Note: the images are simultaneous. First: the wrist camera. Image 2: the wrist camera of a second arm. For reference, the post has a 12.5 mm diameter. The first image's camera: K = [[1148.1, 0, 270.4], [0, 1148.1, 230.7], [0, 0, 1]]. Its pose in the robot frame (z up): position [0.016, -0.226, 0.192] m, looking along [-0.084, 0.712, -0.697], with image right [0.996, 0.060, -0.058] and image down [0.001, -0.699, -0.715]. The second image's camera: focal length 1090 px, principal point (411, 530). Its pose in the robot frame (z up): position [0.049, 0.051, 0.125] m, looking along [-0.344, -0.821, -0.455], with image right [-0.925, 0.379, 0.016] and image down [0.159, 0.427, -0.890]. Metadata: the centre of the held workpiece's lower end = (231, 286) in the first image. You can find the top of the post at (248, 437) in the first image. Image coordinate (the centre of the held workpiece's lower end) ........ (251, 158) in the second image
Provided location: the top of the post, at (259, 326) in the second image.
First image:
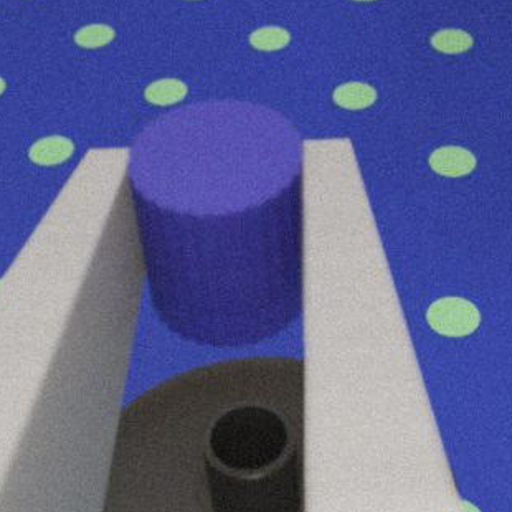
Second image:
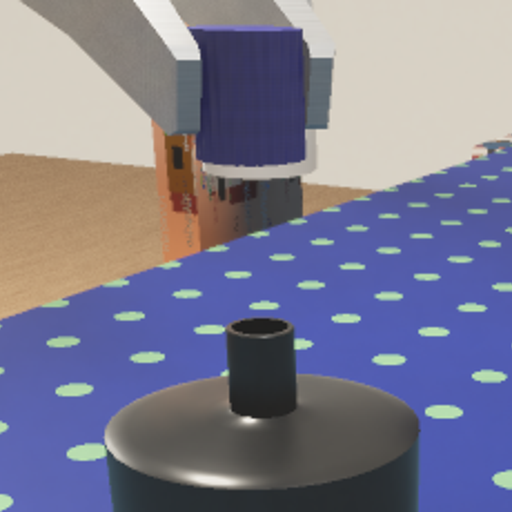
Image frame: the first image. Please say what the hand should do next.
It's lined up and straight, so push it straight on.
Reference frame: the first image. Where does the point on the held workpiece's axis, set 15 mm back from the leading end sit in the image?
(219, 189)
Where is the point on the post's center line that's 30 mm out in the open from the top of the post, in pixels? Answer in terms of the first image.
(229, 282)
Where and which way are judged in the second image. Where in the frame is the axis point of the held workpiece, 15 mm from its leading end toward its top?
(246, 61)
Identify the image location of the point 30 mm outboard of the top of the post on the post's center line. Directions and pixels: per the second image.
(251, 152)
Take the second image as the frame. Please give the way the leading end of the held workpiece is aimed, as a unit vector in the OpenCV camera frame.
[-0.02, 0.89, 0.46]
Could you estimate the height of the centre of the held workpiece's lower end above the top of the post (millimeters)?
29 mm
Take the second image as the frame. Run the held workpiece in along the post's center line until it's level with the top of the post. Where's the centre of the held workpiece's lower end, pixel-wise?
(259, 326)
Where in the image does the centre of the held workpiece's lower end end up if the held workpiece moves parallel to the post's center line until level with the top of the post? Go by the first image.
(249, 436)
